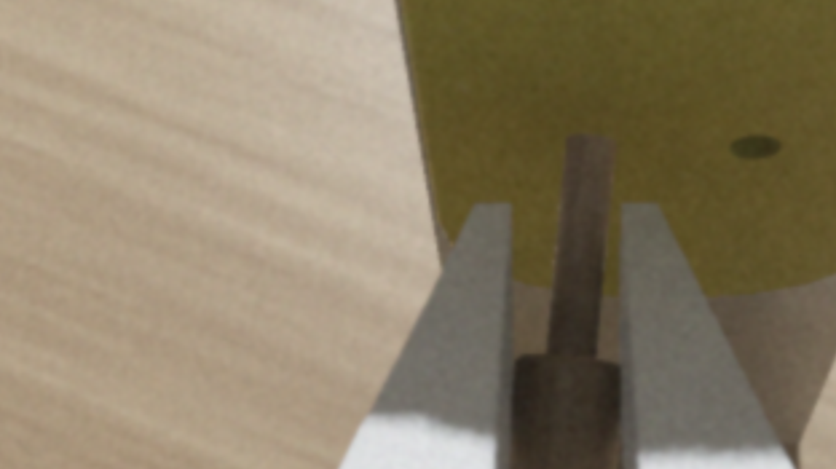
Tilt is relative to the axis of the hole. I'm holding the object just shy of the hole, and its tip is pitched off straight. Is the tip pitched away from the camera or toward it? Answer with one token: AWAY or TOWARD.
TOWARD

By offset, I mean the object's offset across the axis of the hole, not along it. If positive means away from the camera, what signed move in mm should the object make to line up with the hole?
+9.2 mm

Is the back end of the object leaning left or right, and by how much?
Left, 7°

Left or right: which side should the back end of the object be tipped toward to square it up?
Right

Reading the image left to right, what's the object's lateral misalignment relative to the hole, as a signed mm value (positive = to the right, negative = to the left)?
-13.8 mm

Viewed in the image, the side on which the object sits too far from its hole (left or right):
Left
